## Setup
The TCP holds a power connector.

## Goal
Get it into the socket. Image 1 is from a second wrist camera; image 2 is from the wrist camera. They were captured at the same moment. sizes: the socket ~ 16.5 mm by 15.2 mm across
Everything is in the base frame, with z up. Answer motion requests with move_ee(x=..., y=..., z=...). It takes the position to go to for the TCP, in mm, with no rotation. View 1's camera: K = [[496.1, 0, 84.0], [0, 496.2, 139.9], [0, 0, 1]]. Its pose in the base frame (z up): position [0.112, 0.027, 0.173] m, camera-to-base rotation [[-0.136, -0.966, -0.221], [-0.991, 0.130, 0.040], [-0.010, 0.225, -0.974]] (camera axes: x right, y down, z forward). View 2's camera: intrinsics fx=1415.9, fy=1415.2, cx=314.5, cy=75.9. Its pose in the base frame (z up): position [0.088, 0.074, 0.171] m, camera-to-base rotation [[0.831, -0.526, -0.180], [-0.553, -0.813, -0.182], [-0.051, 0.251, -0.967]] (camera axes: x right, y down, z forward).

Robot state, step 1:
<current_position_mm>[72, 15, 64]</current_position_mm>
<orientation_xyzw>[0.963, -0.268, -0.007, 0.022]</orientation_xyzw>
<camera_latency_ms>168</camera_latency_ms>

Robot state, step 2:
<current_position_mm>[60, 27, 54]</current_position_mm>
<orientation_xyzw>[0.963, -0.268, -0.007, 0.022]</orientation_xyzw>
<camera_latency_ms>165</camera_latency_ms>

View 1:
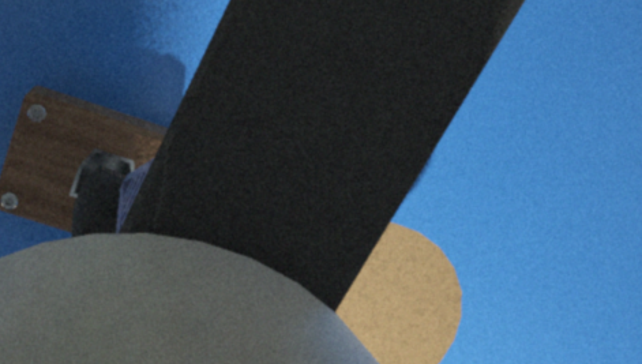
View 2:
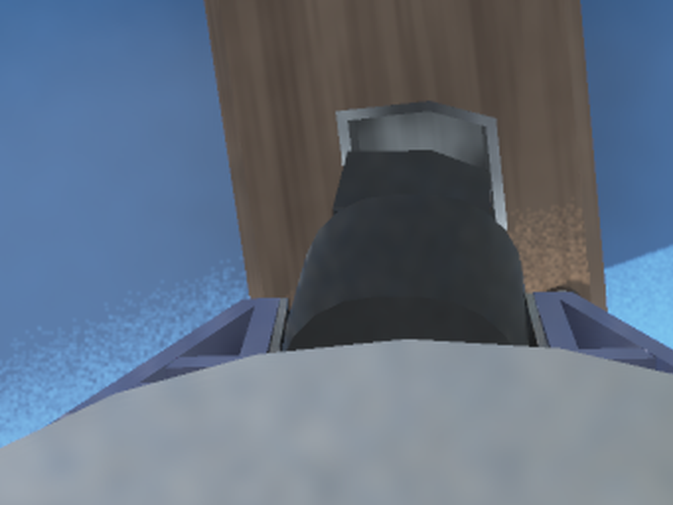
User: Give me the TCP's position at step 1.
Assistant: [72, 15, 64]
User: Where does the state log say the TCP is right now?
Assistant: [60, 27, 54]
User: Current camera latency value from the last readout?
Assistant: 165 ms
